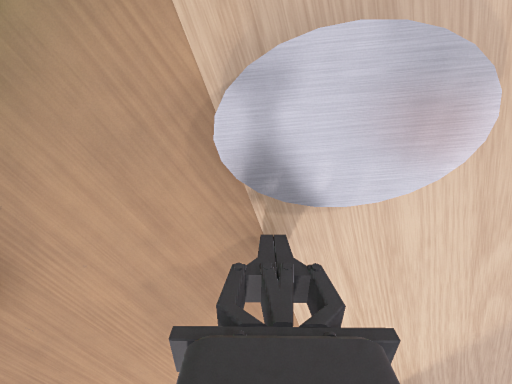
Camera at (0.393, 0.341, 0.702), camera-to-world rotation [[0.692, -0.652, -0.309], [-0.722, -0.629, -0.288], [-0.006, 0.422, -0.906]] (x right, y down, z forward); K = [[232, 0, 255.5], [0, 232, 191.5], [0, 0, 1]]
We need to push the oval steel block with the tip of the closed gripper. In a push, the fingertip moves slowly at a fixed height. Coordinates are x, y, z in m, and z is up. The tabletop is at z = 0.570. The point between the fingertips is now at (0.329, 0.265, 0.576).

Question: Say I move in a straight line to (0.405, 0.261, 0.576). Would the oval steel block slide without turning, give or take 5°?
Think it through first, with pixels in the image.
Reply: The push goes from (272, 246) to (374, 173).
In the image, it goes mostly right.
The center of mass is at (347, 125).
The push's line passes below the center of mass.
Pushing right, below the center of mass, turns it counterclockwise.
Answer: No.
